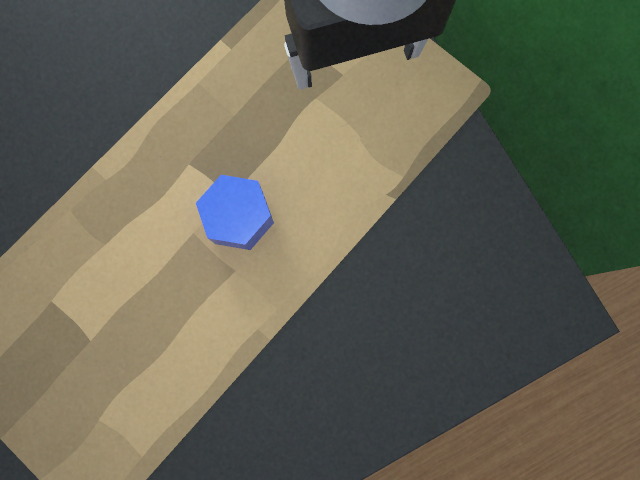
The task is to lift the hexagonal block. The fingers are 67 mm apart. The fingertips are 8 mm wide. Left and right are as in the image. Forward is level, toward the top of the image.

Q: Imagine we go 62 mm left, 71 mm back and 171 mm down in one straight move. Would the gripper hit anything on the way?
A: Yes.
